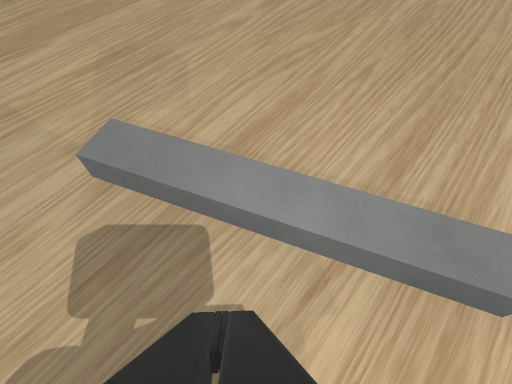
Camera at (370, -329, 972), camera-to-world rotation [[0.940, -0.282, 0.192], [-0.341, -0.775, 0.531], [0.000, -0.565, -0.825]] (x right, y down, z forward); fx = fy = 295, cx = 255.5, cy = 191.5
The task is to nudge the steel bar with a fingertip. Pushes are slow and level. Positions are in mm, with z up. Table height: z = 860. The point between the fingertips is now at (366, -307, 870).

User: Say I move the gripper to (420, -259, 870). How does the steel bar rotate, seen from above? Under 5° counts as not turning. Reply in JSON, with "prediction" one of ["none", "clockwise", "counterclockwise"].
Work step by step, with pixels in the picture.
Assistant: The push goes from (223, 320) to (309, 167).
In the picture, it goes mostly up.
The center of mass is at (277, 203).
The push's line passes right of the center of mass.
Pushing up, right of the center of mass, turns it counterclockwise.
Answer: {"prediction": "counterclockwise"}

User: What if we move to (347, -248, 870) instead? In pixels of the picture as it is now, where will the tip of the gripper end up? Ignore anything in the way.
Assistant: (137, 194)
